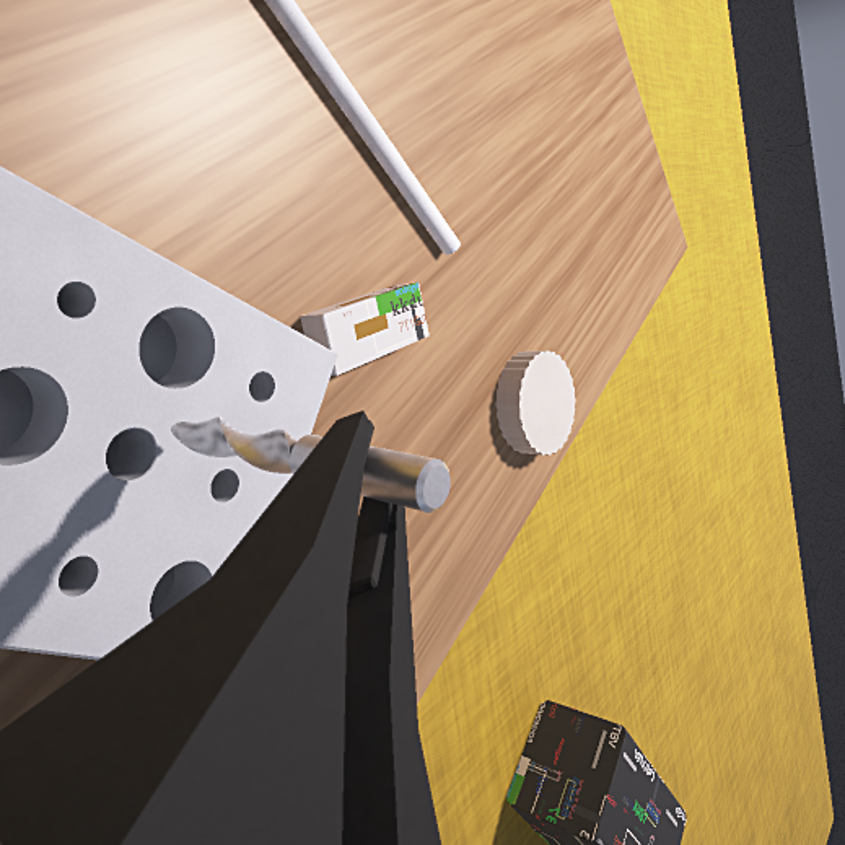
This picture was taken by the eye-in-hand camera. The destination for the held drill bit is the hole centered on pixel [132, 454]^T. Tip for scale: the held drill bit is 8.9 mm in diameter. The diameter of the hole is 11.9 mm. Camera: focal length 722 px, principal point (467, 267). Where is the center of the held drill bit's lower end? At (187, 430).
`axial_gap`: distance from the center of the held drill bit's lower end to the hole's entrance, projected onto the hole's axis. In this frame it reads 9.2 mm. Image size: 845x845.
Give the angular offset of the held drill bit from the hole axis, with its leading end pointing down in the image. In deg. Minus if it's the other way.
-4
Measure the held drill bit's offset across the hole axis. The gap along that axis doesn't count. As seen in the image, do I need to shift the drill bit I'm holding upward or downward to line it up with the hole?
downward
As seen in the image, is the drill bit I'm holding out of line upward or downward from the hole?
upward
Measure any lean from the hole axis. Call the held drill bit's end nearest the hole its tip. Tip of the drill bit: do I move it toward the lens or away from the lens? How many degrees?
Away from the lens, 2°
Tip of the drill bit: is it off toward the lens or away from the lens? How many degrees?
Toward the lens, 2°
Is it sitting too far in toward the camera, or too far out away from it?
Too far out away from it
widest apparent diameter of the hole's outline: 55 px
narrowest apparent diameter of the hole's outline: 47 px
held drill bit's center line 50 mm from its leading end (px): (331, 462)
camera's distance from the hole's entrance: 19.1 cm
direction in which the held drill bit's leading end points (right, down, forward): [-0.79, 0.01, 0.61]
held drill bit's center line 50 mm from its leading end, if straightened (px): (326, 444)
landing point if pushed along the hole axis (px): (167, 428)
